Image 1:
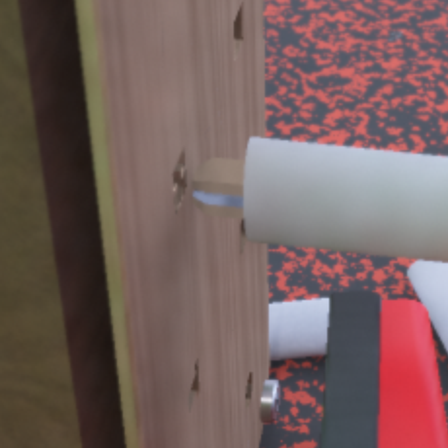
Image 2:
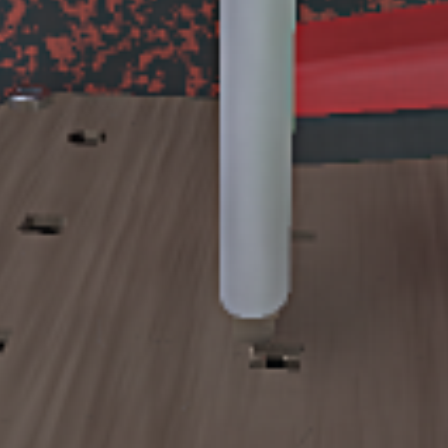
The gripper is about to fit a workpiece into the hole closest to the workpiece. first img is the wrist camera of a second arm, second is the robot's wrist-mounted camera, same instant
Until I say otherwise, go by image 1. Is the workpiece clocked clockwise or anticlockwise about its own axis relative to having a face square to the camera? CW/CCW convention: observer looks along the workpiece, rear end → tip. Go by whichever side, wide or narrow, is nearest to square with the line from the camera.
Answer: anticlockwise
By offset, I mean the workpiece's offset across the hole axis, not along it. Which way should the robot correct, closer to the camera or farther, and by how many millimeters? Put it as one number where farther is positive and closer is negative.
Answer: -3.2 mm
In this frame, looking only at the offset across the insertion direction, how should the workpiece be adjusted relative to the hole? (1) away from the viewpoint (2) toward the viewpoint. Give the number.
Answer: 2
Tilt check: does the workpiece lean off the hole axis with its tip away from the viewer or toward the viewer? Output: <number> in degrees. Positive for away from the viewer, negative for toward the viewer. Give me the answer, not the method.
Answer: 0
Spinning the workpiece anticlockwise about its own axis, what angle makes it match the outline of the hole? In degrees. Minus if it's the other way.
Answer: 0
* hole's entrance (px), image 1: x=179, y=180
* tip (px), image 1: x=195, y=184
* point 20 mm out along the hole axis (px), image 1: x=378, y=200
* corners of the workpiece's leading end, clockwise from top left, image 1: x=197, y=166, x=198, y=187, x=192, y=203, x=191, y=181
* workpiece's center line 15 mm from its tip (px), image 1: x=340, y=199
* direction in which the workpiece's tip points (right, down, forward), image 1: [-0.99, -0.11, 0.06]
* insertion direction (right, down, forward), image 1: [-0.99, -0.11, 0.05]
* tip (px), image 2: x=253, y=337
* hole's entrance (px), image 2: x=275, y=356
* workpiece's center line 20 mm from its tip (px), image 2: x=256, y=162
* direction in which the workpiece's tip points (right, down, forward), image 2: [-0.01, 0.96, 0.29]
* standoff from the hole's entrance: 0.9 mm
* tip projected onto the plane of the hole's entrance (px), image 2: x=253, y=345
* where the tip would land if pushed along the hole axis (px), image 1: x=186, y=183
